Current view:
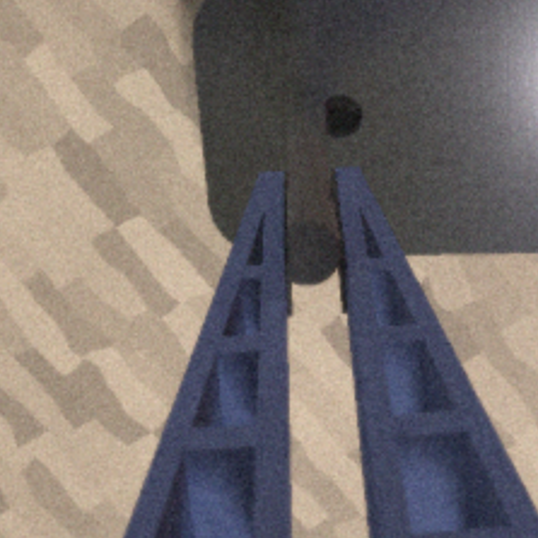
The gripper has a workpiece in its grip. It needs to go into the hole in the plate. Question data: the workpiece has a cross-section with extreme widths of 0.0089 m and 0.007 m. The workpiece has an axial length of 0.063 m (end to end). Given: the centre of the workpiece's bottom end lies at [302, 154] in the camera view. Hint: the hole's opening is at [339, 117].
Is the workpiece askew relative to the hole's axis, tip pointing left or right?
left

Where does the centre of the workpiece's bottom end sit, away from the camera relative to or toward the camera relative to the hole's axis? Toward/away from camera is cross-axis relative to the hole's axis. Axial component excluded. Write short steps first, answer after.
Tip at [302, 154], hole at [339, 117]
Gap along the axis ≈ 14.6 mm
Pushed straight in, it lands at [308, 125]
Its miss has a component of 13.2 px away from the camera
Scale that way ≈ 4.35 px/mm
Offset = 13.2 / 4.35 = 3.0 mm
Answer: away

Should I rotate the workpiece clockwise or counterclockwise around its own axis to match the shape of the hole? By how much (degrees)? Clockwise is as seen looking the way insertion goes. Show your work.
Across its tip, its midline runs from [287, 155] to [317, 153]
Matched to the hole, that would run from [287, 155] to [317, 153]
So it's rolled about 0°
Answer: 0 degrees

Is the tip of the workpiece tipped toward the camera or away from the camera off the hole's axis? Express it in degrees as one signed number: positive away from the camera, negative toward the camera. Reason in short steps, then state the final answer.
If it were straight, the workpiece would be seen about 25° from end-on
It's seen about 12° from end-on
Its rear end leans 25 - 12 = 13° toward the camera, so its tip points away from the camera
Answer: 13

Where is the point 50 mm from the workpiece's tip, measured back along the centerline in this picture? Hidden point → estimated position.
[306, 226]

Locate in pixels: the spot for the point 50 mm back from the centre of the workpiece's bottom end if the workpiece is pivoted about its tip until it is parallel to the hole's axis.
[275, 297]
